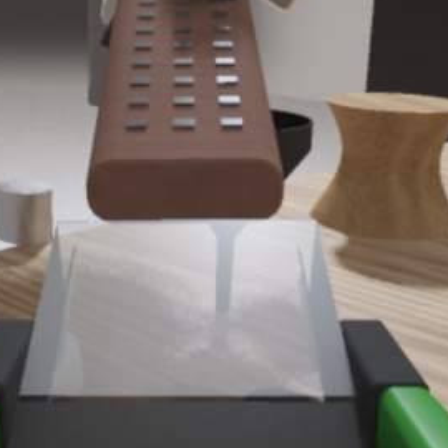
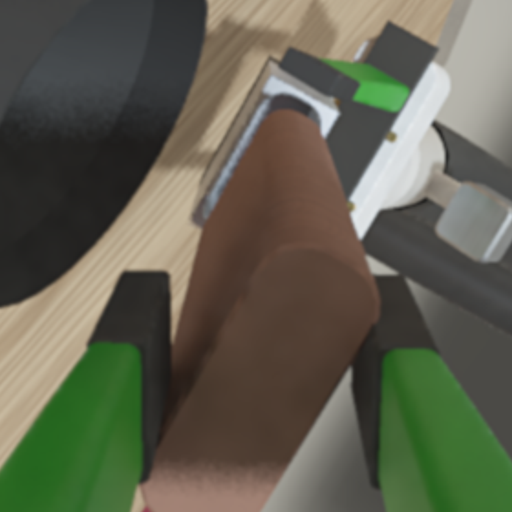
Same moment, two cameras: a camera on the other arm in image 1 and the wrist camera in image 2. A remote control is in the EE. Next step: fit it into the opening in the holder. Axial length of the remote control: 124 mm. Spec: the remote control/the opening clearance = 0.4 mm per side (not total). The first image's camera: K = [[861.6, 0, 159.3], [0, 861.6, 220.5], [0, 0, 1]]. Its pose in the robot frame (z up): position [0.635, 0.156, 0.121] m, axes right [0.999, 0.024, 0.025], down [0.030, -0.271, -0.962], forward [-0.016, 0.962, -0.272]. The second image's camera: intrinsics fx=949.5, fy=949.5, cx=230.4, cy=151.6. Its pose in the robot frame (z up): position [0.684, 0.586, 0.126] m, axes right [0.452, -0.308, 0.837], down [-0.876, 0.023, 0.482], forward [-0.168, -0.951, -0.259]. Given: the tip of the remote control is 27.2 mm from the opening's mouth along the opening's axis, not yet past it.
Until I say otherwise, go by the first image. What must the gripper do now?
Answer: It's lined up and straight, so slide it straight in.
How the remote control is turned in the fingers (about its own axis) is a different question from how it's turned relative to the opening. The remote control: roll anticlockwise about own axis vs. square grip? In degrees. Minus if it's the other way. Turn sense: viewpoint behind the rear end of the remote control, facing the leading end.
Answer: -29
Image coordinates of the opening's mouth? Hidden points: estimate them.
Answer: (186, 265)
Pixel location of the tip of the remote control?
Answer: (184, 193)
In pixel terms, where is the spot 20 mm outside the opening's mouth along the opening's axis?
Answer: (185, 211)
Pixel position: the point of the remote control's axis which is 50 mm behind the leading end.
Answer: (183, 97)
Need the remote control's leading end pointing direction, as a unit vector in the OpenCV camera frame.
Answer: [-0.02, 0.56, -0.83]
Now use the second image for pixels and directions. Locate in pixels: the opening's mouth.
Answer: (262, 169)
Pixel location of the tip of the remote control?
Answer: (261, 190)
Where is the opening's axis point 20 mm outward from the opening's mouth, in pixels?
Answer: (261, 183)
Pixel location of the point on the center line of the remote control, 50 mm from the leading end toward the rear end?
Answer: (260, 243)
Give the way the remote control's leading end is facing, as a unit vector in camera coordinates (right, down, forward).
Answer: [0.04, -0.18, 0.98]
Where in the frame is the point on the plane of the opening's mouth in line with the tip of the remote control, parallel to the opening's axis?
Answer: (261, 169)
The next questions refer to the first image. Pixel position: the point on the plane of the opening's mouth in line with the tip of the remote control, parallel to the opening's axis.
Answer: (184, 265)
